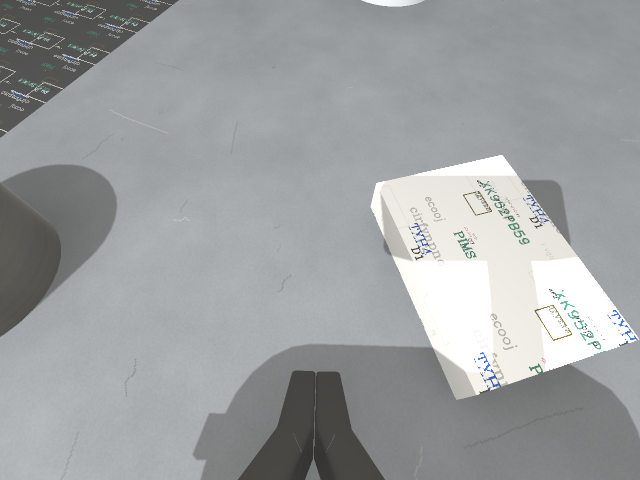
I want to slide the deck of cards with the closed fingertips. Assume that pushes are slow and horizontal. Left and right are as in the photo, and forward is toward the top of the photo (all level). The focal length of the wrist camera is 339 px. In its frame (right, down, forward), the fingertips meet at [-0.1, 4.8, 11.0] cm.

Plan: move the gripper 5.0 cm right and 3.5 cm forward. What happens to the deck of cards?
It slides along with almost no turn.
